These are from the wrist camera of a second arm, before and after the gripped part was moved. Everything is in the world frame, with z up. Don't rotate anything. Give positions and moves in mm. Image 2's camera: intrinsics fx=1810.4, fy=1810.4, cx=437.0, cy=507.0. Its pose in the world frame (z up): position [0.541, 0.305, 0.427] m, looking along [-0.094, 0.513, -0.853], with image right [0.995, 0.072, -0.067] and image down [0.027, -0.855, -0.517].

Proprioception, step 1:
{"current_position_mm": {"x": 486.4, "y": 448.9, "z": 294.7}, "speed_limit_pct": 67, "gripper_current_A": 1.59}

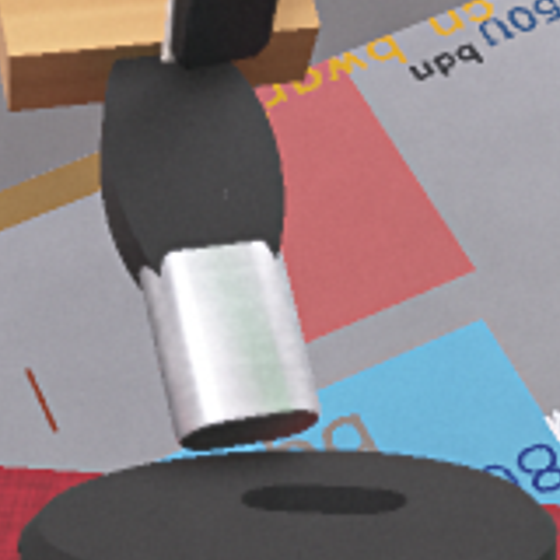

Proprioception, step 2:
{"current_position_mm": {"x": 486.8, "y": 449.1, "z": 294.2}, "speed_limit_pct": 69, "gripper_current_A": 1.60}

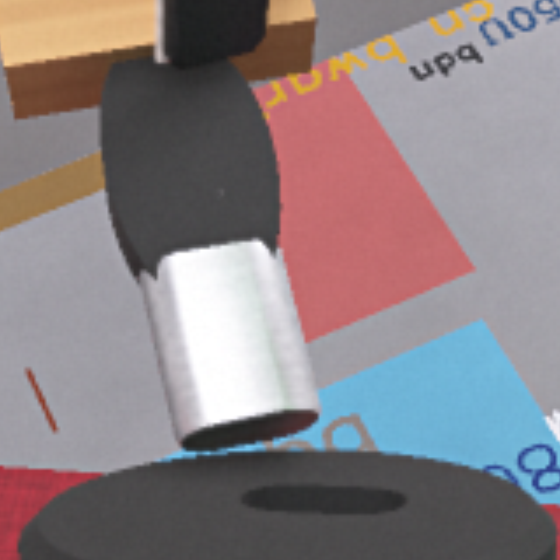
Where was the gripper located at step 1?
{"x": 486.4, "y": 448.9, "z": 294.7}
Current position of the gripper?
{"x": 486.8, "y": 449.1, "z": 294.2}
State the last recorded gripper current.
1.60 A
